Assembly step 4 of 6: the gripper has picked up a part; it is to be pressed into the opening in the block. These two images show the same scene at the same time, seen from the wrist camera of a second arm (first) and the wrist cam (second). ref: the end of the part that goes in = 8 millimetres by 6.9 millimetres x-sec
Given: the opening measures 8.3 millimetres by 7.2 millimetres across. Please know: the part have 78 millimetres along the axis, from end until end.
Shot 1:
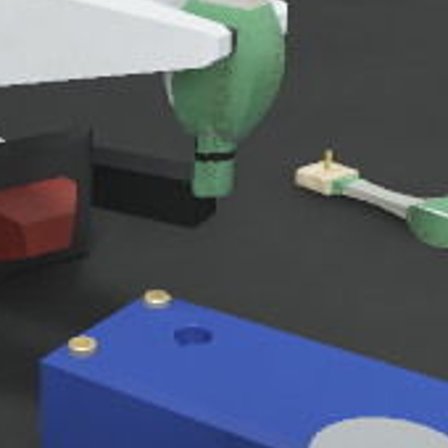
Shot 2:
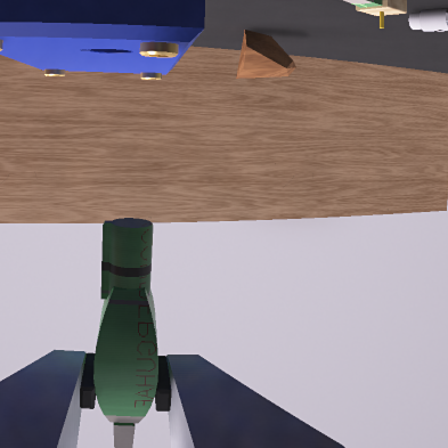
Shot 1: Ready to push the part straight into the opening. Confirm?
Not yet. Shift the part 1.7 mm to the left and 4.1 mm toward the viewer. Then guide it straight in.
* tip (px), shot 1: (211, 189)
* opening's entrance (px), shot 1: (192, 334)
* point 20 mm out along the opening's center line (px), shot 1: (198, 234)
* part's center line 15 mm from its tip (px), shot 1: (219, 106)
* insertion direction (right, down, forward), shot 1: [0.02, 0.87, 0.49]
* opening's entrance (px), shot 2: (111, 51)
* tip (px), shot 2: (131, 222)
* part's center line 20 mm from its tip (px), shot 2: (127, 336)
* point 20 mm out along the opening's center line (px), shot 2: (106, 177)
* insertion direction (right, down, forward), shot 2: [0.04, -1.00, -0.06]
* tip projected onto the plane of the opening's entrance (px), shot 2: (138, 52)
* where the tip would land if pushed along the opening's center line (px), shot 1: (202, 325)

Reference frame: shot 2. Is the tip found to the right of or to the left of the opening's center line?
right

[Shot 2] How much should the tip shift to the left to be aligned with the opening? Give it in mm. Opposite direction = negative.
4.3

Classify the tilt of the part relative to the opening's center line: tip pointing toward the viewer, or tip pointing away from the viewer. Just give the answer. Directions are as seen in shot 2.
toward

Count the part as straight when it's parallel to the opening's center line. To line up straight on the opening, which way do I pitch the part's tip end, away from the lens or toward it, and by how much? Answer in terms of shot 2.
Away from the lens, 2.3°
